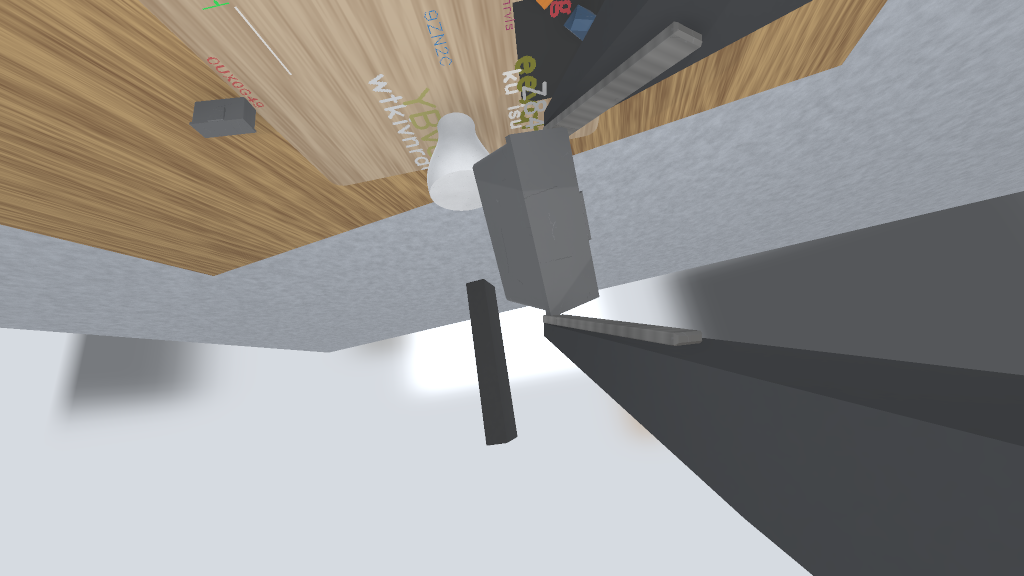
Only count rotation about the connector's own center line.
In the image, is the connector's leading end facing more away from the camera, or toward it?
away
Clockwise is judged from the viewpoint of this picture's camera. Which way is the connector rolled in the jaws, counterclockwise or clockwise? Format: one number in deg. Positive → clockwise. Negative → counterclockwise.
-18
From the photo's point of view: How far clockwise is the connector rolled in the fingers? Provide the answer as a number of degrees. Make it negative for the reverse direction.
-18
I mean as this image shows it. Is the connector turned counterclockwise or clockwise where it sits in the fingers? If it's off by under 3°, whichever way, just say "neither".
counterclockwise
